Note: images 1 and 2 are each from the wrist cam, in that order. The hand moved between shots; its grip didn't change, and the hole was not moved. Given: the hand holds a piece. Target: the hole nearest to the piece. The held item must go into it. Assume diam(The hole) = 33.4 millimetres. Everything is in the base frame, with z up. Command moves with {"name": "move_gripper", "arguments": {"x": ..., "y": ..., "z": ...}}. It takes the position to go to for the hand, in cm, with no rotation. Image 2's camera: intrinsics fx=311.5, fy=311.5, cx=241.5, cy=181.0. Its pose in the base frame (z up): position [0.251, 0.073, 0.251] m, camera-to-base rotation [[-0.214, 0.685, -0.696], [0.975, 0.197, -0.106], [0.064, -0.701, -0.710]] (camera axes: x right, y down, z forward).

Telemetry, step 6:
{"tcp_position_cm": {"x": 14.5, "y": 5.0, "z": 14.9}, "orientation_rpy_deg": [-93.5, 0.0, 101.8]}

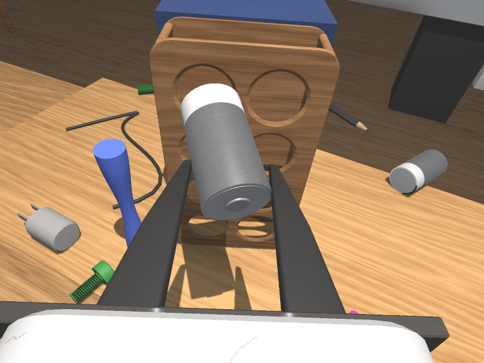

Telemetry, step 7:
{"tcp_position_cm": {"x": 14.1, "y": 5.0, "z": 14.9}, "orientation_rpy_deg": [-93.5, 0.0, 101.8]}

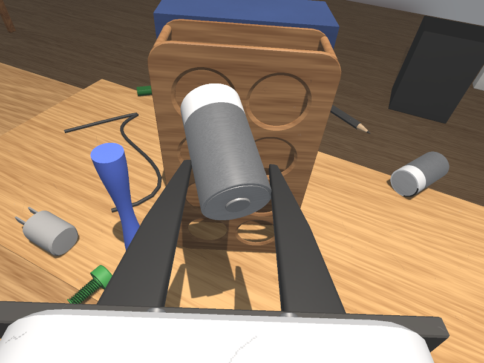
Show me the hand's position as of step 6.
{"x": 14.5, "y": 5.0, "z": 14.9}

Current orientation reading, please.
[-93.5, 0.0, 101.8]

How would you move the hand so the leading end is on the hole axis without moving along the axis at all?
{"name": "move_gripper", "arguments": {"x": 14.2, "y": 4.6, "z": 14.9}}
